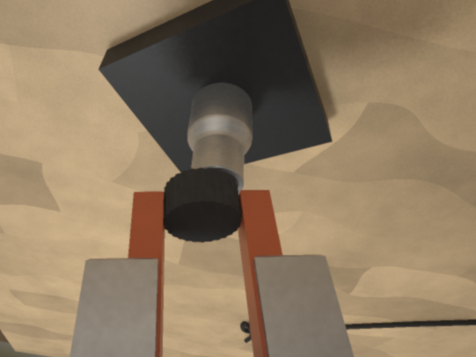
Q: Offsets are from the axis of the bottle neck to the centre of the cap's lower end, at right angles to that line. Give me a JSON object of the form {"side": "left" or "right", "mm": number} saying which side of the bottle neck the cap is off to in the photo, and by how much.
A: {"side": "left", "mm": 5}

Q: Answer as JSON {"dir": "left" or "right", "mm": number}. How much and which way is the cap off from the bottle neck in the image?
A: {"dir": "left", "mm": 5}

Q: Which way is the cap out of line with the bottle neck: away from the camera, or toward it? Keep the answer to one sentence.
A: It is out of line toward the camera.

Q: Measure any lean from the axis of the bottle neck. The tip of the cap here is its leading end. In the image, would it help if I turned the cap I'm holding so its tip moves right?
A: Yes

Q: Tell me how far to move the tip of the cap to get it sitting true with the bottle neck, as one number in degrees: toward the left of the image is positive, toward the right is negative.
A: -7°

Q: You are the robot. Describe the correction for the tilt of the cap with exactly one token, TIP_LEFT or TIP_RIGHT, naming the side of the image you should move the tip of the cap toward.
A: TIP_RIGHT
